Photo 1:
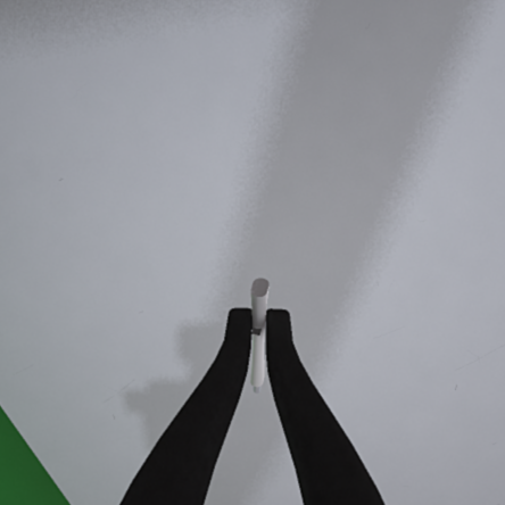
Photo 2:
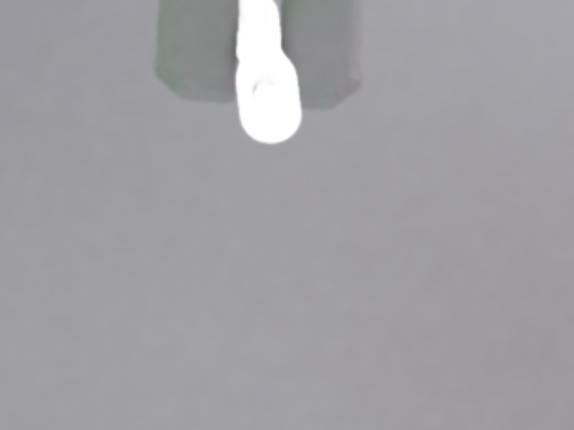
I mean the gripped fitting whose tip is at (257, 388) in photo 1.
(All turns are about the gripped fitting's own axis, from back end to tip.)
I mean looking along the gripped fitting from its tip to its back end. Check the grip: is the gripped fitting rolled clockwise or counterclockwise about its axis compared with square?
Counterclockwise

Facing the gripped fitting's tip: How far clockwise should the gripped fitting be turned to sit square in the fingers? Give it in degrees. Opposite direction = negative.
10

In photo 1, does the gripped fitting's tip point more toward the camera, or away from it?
Away
